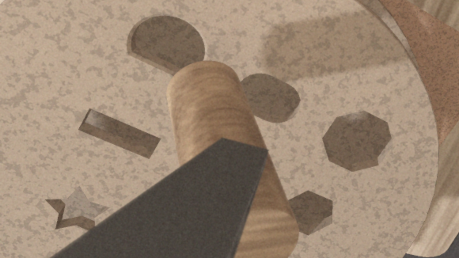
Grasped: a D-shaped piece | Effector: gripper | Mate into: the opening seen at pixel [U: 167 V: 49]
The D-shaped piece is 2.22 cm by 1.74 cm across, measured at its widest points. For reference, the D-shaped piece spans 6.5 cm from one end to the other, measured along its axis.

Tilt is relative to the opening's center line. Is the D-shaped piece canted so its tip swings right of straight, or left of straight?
Left

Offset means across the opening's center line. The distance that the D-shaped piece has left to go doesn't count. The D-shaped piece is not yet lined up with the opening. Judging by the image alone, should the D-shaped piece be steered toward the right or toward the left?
Toward the left

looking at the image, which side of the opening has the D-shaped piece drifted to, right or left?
right

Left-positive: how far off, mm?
-13 mm

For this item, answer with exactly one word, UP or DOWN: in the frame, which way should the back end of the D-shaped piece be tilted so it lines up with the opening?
UP

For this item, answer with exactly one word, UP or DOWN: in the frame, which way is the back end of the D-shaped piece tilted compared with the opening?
DOWN

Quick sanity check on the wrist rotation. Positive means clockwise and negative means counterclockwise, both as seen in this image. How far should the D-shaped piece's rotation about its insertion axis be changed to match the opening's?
16.3°

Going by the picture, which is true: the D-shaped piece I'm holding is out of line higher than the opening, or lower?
lower
